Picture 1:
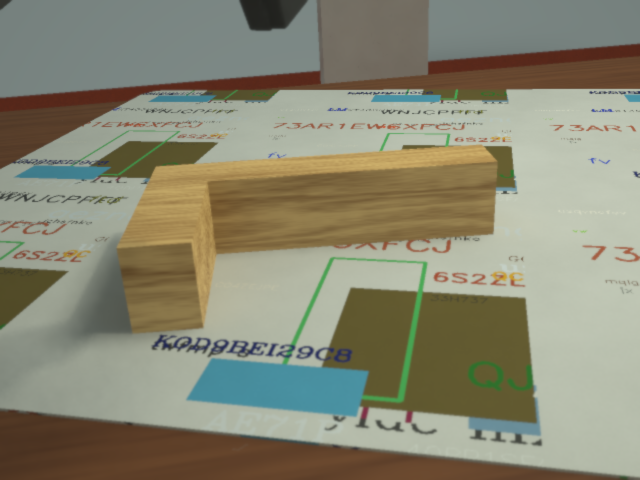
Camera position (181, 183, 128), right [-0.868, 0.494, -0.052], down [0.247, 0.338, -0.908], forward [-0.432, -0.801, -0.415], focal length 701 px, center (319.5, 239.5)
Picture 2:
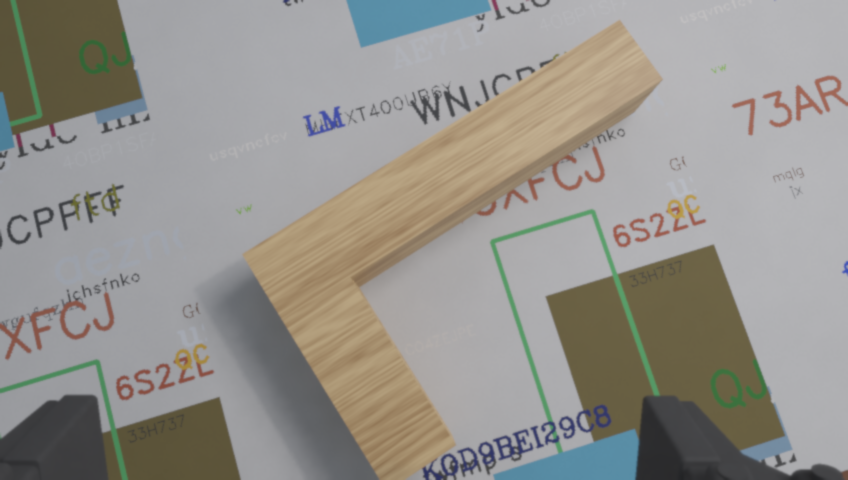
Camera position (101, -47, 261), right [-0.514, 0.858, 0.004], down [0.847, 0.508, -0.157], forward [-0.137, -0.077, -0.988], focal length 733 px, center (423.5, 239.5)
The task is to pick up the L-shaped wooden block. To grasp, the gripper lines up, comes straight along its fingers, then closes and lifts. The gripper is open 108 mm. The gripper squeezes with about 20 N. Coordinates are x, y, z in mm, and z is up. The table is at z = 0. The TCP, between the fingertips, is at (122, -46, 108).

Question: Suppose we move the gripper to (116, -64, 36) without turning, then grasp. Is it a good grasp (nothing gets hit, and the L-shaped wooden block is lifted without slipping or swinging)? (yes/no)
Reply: no
